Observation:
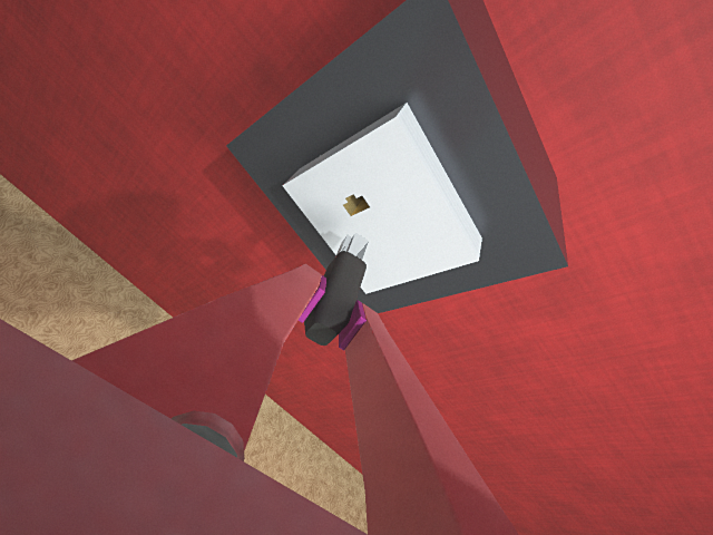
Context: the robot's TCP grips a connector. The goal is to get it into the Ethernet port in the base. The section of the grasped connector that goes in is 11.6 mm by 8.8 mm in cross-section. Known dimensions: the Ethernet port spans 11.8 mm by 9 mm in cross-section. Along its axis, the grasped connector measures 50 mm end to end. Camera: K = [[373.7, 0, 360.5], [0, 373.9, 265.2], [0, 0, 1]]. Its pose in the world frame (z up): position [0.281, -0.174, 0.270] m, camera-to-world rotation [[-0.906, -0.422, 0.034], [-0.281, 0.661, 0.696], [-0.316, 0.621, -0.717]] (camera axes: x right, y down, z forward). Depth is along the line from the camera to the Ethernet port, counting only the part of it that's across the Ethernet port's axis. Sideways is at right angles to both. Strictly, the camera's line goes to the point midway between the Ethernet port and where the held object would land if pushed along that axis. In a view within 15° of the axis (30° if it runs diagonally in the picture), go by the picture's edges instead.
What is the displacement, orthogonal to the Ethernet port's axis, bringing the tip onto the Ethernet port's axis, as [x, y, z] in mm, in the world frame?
[7.8, -5.4, 0.0]
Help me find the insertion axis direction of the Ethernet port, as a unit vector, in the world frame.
[0.00, 0.00, -1.00]
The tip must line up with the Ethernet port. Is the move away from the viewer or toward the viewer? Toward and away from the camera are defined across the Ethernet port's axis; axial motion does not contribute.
Toward
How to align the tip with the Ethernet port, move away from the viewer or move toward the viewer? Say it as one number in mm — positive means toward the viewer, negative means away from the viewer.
4.2
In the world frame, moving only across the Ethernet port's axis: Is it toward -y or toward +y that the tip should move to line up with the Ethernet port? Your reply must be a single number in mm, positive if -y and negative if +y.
5.4
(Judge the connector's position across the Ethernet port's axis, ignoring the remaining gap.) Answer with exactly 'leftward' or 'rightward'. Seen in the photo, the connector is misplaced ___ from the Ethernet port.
rightward
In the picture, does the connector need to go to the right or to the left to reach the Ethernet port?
It needs to go to the left.
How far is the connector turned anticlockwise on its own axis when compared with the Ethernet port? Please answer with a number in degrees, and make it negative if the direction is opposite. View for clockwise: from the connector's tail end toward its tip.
23
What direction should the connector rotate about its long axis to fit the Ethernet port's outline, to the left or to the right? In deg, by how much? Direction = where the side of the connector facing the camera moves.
Right, 23°
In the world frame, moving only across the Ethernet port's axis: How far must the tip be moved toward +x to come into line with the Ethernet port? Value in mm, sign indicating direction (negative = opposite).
7.8
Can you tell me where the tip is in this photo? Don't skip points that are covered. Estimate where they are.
(355,244)
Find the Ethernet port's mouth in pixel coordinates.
(356,206)
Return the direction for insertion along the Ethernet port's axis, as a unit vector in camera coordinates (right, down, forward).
[0.32, -0.62, 0.72]
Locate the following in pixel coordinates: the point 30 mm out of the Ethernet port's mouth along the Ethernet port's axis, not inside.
(331,244)
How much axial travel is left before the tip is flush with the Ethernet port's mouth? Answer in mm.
18.1 mm
